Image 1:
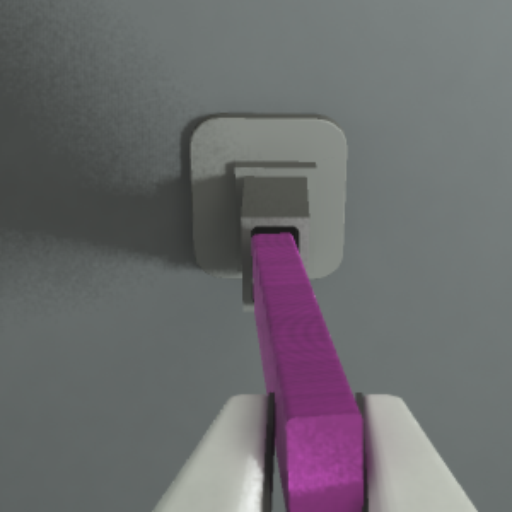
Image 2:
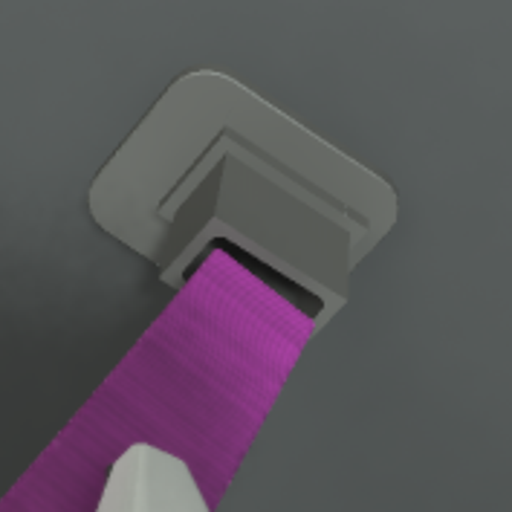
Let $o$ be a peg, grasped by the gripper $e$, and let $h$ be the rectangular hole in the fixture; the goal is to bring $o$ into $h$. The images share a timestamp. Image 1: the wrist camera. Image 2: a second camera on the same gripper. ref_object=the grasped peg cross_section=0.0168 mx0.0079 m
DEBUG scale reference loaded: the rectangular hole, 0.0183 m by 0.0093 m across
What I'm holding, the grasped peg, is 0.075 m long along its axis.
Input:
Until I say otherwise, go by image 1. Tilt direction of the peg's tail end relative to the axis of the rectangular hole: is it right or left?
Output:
Right

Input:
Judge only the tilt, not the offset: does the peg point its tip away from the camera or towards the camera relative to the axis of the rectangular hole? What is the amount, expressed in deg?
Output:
Away, 15°

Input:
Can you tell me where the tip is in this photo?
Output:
(273, 275)

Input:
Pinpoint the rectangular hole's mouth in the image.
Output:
(275, 266)

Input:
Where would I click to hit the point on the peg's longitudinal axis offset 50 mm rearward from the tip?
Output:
(300, 385)

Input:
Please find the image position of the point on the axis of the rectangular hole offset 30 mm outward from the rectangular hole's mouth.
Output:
(275, 361)

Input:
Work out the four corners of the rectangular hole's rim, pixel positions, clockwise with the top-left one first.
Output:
(250, 225), (299, 226), (298, 304), (251, 304)

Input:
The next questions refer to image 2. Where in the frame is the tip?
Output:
(249, 305)

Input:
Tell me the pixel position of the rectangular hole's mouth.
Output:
(253, 290)

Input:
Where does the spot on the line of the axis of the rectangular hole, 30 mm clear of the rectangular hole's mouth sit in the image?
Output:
(234, 429)

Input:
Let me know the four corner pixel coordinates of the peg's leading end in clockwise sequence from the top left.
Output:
(216, 246), (317, 324), (282, 363), (183, 286)

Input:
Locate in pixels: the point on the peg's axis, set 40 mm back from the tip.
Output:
(160, 436)

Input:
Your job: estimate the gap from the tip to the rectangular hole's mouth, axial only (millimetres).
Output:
3 mm

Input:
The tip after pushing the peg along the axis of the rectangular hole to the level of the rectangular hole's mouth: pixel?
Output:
(251, 291)

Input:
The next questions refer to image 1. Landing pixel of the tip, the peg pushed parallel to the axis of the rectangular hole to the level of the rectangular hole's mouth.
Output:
(273, 266)

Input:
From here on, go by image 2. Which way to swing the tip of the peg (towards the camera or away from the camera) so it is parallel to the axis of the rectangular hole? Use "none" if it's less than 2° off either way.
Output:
Towards
